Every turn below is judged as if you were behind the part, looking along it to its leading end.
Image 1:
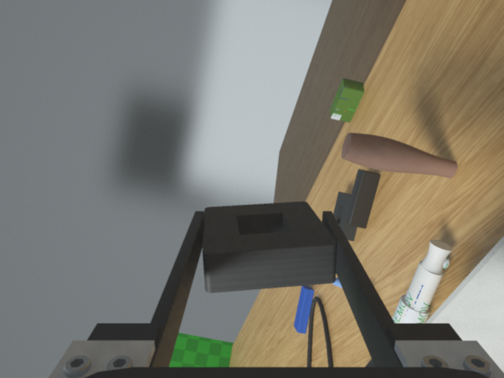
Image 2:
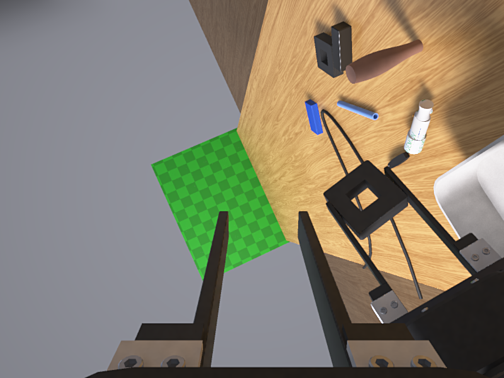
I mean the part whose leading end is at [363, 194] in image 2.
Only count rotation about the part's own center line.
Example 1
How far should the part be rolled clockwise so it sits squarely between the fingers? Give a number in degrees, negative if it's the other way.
-6
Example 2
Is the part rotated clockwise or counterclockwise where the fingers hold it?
Clockwise
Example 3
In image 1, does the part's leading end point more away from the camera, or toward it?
Toward
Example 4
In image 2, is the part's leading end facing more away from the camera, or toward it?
Toward
